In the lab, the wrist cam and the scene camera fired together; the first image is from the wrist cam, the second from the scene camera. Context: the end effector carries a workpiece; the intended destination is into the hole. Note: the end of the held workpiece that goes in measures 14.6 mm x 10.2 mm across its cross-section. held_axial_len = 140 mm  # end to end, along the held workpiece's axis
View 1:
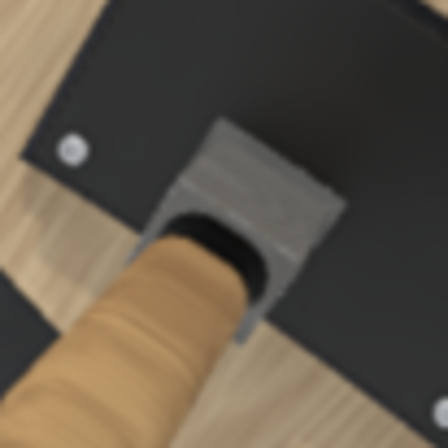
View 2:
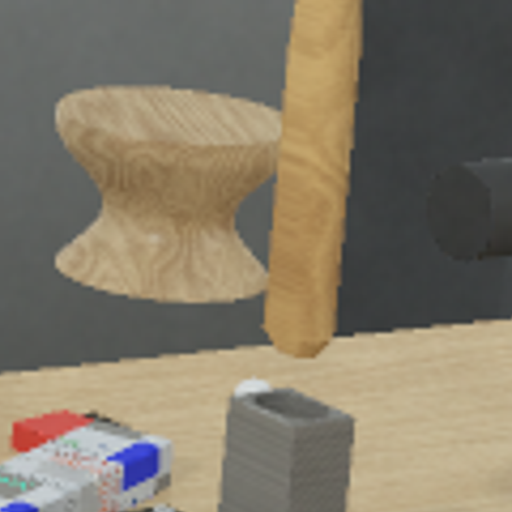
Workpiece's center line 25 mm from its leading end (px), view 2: x=308, y=221
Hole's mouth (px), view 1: x=211, y=264
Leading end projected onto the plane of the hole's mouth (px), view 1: x=211, y=260
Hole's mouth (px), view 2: x=292, y=405
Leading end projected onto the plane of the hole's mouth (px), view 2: x=291, y=406
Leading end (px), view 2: x=296, y=351
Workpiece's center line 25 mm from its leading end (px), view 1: x=153, y=338
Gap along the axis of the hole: 1.05 cm
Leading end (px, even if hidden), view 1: x=196, y=280
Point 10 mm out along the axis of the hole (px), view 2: x=296, y=353
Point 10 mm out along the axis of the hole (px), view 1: x=197, y=283
